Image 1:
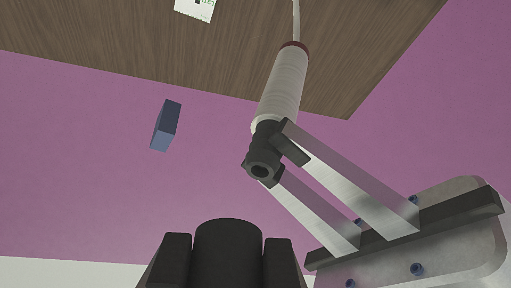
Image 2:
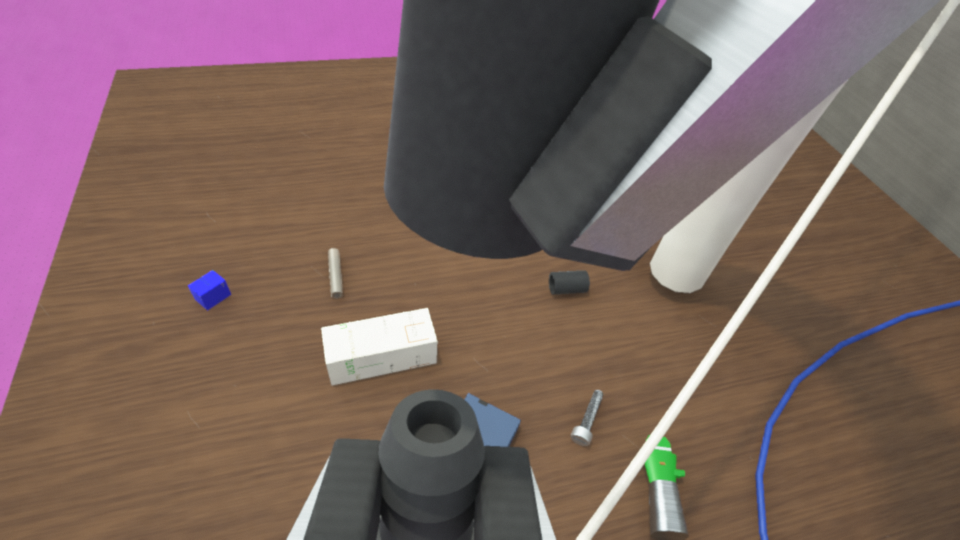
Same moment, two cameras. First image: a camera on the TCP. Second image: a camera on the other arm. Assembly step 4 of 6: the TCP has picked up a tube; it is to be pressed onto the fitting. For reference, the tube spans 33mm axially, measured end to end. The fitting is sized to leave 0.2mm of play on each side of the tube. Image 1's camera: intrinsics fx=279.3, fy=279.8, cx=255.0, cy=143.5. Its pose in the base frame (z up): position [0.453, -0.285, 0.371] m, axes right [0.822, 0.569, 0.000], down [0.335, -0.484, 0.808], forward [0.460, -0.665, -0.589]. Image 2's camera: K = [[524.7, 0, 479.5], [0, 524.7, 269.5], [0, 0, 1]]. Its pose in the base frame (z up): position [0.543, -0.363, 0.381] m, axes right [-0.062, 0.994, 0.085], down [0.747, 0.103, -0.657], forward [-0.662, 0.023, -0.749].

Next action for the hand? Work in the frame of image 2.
Tilt the tube's rear end 7 degrees left and 11 degrees to the far side, pivoting on its leading end. Shift the tube 2.9 mm left and 5.3 mm to the near side. Then push it straight on.
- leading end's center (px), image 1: [229, 234]
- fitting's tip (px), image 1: [259, 171]
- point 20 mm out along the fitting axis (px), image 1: [247, 213]
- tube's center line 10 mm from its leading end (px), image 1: [226, 266]
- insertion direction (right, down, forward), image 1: [0.23, -0.68, 0.69]
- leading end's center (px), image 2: [476, 196]
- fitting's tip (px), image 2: [434, 420]
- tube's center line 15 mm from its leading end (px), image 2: [508, 71]
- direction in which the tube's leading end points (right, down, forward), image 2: [-0.21, 0.71, 0.68]
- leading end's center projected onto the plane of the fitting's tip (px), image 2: [456, 394]
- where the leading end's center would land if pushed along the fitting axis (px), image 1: [252, 161]
